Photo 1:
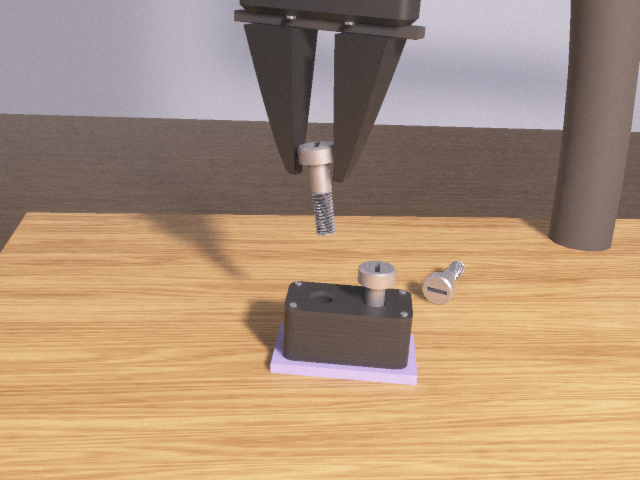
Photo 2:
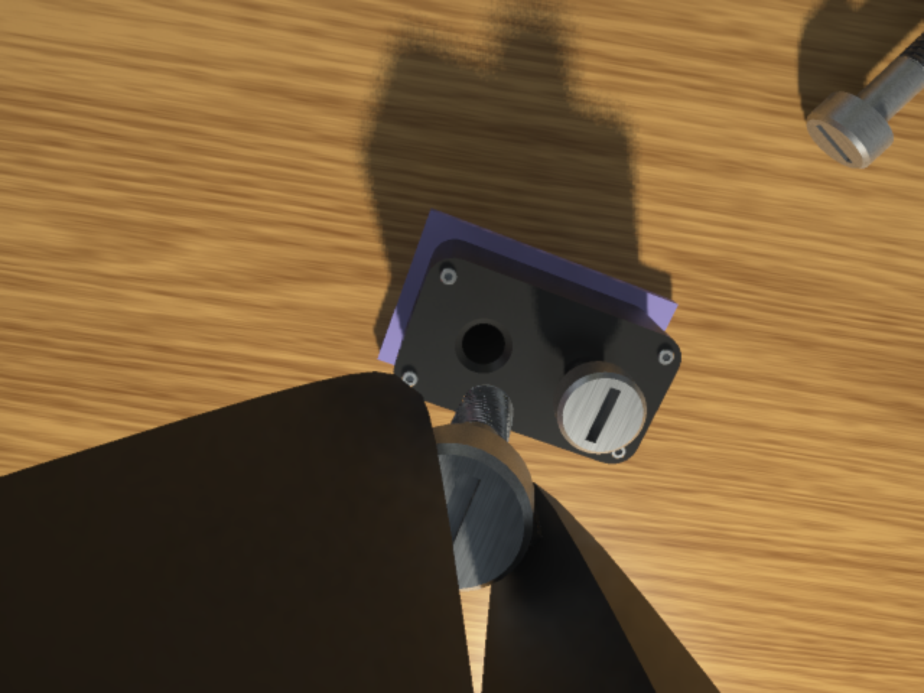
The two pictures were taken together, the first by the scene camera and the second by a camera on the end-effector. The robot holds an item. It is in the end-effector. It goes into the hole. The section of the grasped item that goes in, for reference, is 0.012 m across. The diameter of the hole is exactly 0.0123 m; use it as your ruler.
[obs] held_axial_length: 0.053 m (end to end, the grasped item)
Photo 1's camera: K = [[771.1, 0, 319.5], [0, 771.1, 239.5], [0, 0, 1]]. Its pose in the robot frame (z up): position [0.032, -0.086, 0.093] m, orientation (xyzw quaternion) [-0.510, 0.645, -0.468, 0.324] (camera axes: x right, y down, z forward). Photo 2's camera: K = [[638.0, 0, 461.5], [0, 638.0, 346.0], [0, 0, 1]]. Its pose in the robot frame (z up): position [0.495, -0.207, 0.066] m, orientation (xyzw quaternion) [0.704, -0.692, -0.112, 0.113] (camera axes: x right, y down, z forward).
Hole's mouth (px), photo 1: (322, 296)
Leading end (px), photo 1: (326, 232)
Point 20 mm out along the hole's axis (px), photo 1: (324, 266)
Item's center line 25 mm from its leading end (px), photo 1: (321, 191)
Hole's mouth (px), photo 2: (483, 346)
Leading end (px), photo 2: (486, 409)
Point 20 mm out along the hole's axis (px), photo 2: (486, 371)
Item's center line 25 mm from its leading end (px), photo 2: (473, 450)
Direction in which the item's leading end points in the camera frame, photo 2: [0.13, -0.21, 0.97]
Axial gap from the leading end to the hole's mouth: 41.7 mm
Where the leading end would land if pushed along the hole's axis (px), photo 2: (481, 348)
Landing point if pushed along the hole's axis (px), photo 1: (321, 297)

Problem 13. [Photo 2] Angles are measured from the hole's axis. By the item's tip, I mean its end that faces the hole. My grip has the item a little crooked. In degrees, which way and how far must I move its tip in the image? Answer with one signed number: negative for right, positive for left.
7°

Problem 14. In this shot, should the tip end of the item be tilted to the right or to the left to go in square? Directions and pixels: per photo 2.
It should be tilted to the left.

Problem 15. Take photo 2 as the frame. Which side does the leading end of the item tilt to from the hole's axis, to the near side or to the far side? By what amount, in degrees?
7° to the far side

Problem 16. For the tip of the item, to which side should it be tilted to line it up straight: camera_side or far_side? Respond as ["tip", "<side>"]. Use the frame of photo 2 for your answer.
["tip", "camera_side"]

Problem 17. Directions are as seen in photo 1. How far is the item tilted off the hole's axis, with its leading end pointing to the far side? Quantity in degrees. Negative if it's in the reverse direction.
-4
